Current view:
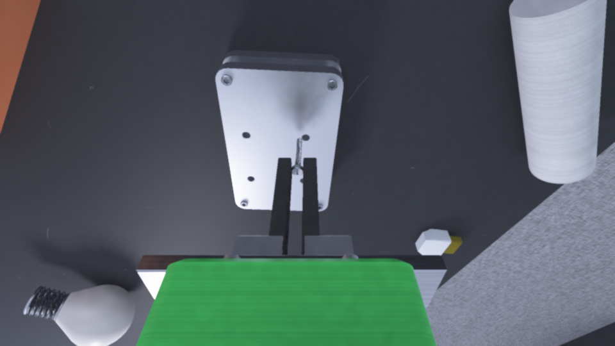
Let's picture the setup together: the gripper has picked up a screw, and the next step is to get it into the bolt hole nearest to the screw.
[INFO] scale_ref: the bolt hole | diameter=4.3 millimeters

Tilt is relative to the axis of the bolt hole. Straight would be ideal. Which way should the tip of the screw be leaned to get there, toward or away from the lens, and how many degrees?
Away from the lens, 4.1°
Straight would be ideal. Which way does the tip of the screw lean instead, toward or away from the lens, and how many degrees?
Toward the lens, 4.1°
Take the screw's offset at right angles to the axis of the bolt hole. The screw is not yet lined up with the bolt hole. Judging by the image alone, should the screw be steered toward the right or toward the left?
Toward the right
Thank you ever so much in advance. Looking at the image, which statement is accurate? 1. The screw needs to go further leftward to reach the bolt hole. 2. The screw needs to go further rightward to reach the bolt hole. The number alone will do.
2
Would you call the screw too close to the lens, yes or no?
Yes
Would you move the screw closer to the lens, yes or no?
No
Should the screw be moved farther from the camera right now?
Yes
